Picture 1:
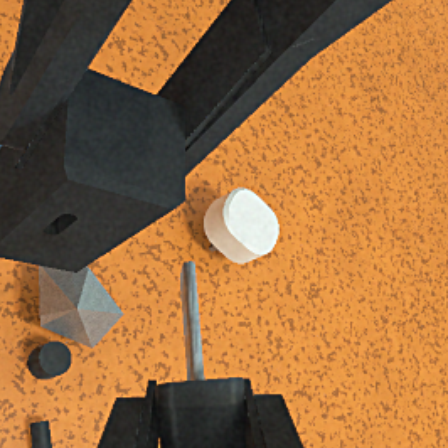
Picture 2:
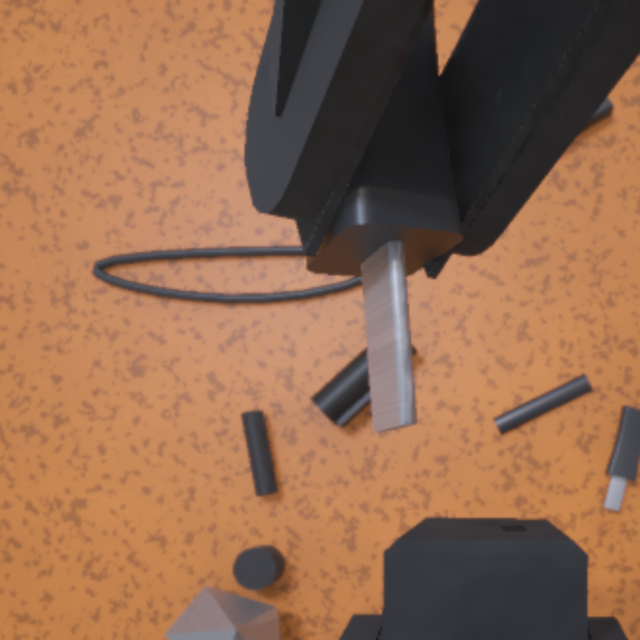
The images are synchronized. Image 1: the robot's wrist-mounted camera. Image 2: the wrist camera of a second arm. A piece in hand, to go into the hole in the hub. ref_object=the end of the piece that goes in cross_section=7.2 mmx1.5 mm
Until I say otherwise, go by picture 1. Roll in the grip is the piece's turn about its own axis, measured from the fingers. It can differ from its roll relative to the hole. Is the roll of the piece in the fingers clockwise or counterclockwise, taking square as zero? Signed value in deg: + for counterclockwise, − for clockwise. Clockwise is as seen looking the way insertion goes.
-5
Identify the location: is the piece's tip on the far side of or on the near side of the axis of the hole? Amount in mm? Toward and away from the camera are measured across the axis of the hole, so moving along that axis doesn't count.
9.2 mm to the near side
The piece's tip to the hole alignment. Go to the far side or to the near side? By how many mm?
9.2 mm to the far side
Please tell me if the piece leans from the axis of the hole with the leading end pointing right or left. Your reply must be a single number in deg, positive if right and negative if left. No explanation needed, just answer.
-4
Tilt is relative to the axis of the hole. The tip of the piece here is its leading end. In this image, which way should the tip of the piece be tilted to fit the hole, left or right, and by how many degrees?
Right, 4 degrees
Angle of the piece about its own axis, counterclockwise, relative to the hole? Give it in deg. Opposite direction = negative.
+30
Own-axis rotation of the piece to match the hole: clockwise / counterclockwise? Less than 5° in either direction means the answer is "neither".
clockwise
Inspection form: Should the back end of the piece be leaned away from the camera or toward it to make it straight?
The back end should be leaned 3° toward the camera.
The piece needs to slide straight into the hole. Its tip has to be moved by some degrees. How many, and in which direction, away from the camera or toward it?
3 degrees, away from the camera.
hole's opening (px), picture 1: (59, 224)
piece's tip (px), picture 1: (187, 269)
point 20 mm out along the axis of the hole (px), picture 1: (50, 363)
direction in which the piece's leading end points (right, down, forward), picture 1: [-0.09, -0.95, 0.29]
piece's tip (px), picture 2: (394, 428)
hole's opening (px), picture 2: (513, 528)
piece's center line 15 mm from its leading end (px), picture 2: (381, 253)
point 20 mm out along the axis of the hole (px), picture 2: (516, 340)
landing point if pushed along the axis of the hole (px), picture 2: (393, 540)
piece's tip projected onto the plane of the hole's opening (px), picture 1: (186, 202)
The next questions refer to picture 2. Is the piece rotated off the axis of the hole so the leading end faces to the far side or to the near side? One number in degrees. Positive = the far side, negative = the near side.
-1
